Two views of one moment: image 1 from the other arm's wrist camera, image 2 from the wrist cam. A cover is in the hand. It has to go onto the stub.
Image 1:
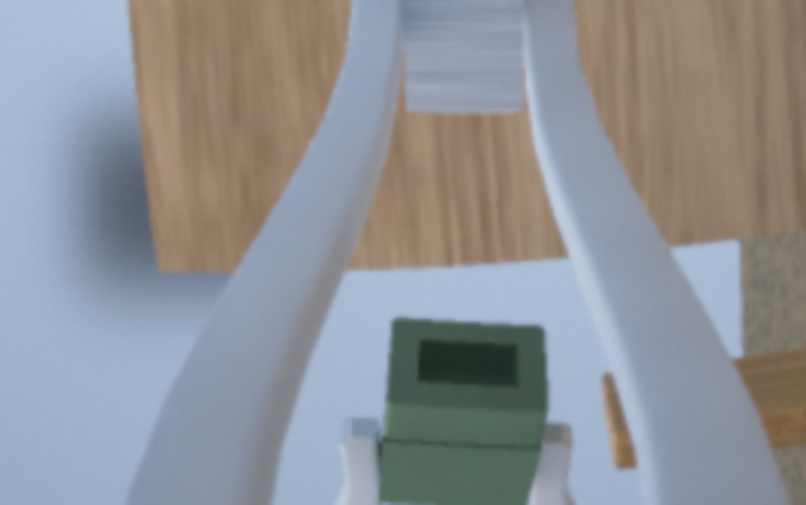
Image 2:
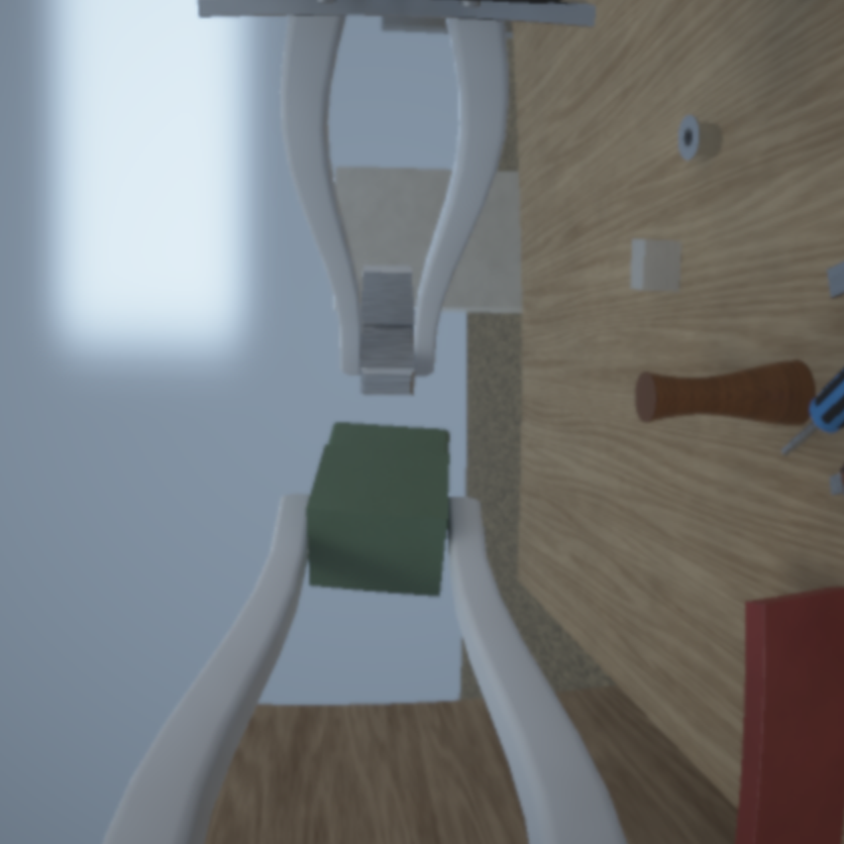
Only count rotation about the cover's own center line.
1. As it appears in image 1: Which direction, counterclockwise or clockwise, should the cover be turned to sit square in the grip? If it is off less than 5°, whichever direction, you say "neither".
neither
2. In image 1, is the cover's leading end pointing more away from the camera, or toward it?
Toward
